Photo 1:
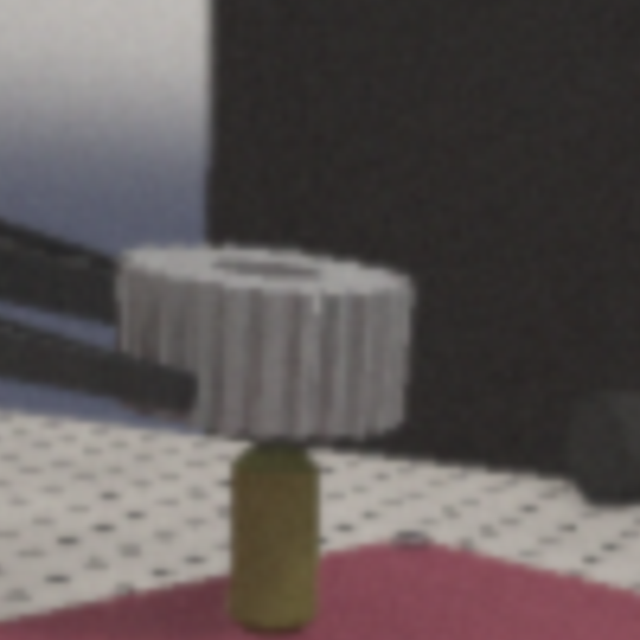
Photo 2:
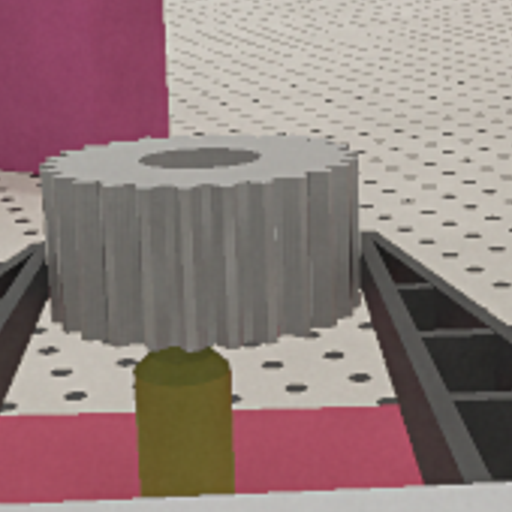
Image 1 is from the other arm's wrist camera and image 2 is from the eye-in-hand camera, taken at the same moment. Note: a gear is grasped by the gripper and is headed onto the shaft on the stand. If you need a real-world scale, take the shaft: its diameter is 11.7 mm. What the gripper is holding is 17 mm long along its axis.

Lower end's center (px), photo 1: [259, 407]
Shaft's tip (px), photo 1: [276, 450]
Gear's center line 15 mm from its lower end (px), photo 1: [266, 289]
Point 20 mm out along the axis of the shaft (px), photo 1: [279, 294]
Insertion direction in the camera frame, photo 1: [-0.07, 0.95, 0.30]
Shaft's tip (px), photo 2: [181, 352]
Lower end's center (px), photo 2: [206, 304]
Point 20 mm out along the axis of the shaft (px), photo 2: [173, 188]
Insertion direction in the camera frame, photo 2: [0.02, 0.96, 0.28]
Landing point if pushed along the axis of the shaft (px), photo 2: [208, 351]
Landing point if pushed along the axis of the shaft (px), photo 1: [258, 452]
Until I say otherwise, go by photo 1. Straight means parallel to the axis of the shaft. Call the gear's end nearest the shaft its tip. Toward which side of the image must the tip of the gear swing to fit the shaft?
Right
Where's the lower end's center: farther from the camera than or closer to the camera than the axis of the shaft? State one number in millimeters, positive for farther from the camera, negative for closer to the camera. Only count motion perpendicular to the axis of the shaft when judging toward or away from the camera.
-2
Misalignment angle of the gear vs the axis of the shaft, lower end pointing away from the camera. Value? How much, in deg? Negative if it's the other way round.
2
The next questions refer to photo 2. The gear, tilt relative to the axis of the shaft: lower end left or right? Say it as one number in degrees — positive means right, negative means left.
0
